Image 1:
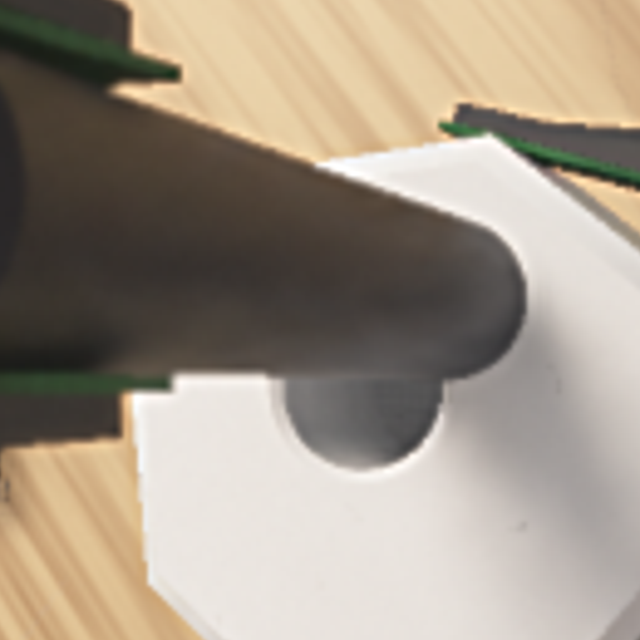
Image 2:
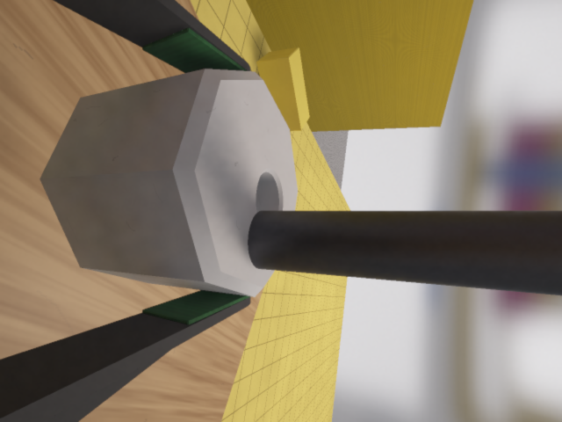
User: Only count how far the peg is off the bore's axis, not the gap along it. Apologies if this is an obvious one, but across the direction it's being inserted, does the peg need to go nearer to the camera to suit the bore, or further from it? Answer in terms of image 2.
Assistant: further
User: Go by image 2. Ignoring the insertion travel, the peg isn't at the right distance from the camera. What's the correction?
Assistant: Move it farther from the camera.
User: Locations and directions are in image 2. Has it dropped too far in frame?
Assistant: Yes
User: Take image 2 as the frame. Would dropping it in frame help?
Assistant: No
